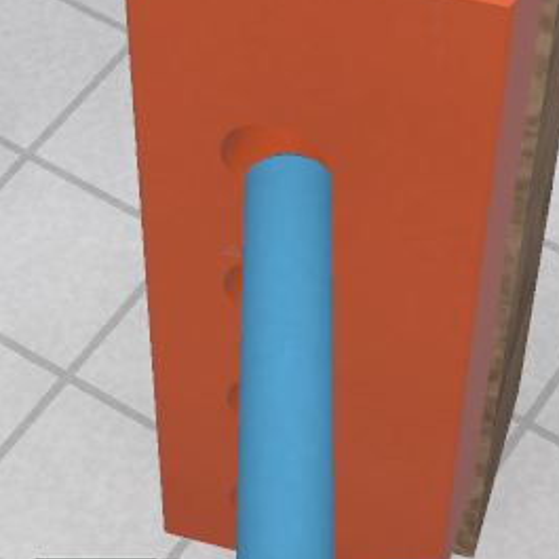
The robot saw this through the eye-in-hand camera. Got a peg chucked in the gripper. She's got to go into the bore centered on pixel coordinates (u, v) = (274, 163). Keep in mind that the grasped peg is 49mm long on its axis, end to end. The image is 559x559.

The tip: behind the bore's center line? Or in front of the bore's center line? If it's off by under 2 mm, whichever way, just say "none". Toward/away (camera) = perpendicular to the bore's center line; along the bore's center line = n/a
in front

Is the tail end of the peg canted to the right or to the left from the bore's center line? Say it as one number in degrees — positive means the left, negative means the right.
-16

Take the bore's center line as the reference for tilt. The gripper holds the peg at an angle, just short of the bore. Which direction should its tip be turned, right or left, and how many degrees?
Right, 16 degrees

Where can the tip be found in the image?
(288, 171)

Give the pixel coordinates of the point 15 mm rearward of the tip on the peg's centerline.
(286, 383)

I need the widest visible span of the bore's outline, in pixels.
113

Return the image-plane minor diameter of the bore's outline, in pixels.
68

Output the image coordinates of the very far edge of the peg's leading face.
(282, 189)

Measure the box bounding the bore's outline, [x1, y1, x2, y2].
[220, 124, 328, 200]

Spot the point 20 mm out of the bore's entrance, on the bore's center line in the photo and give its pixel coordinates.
(176, 422)

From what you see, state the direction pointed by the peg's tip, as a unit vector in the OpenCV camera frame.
[0.00, -0.81, 0.59]

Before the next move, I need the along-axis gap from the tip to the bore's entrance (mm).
4.0

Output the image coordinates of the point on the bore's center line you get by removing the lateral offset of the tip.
(256, 211)

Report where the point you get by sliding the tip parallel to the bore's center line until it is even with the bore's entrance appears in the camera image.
(306, 122)

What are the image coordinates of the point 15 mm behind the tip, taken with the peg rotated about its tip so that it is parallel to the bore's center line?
(213, 371)
